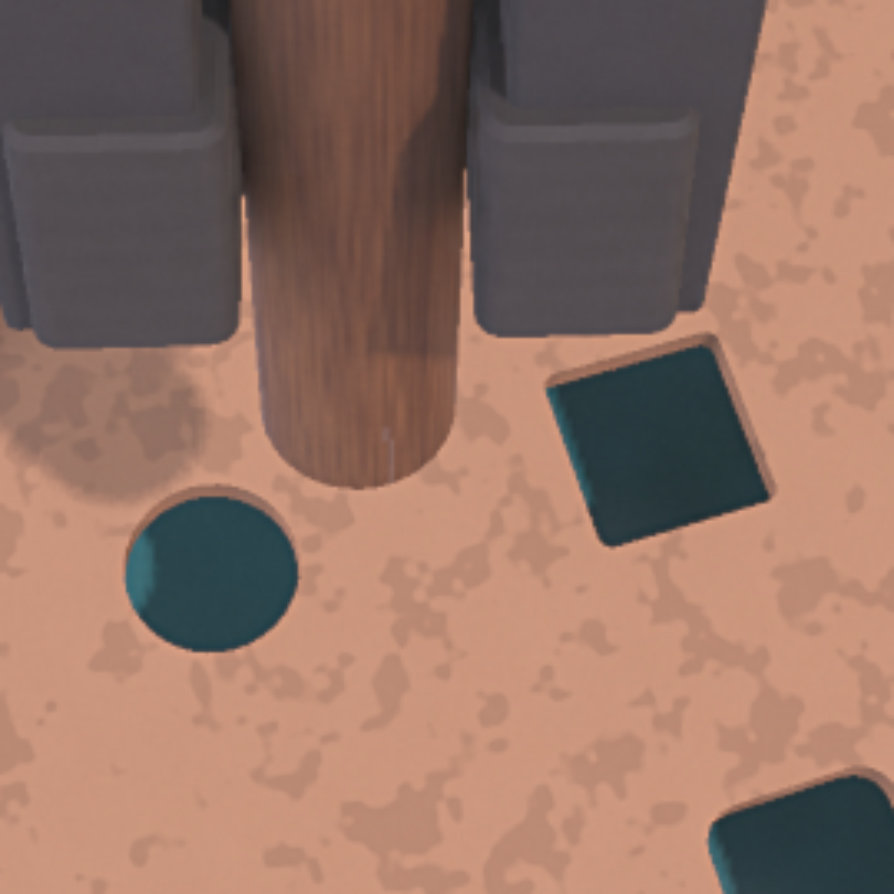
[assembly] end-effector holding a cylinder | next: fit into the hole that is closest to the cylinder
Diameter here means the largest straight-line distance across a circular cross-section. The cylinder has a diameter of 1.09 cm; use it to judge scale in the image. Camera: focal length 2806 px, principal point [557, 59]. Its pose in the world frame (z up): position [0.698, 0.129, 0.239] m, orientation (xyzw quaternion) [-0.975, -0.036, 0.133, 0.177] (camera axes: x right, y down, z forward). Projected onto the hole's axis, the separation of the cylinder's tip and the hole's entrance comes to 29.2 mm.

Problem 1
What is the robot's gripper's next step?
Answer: Tilt the cylinder's back end 3° right and 7° toward the camera, pivoting on its leading end. Shift the cylinder 8.2 mm left. Then guide it straight in.
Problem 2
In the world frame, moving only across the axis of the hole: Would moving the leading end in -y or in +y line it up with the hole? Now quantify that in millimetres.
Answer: 0.6 mm -y
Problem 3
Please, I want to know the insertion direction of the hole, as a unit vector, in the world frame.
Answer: [-0.33, -0.16, -0.93]
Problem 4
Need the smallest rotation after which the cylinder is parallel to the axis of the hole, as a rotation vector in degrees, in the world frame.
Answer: [6, 4, -3]
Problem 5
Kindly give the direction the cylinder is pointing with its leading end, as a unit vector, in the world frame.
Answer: [-0.25, -0.27, -0.93]
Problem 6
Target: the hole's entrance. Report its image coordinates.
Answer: [212, 567]
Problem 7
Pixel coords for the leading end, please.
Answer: [358, 410]
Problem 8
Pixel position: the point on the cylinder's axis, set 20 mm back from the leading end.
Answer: [355, 220]
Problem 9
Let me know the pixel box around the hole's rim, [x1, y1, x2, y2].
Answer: [124, 484, 299, 652]
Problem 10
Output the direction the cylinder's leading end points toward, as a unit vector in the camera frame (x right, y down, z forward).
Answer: [-0.05, 0.58, 0.81]
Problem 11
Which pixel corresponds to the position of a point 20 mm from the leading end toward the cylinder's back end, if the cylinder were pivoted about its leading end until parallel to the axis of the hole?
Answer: [377, 264]
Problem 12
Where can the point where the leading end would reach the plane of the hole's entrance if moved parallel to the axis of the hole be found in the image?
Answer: [338, 574]
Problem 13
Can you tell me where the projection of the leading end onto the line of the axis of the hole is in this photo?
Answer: [212, 401]
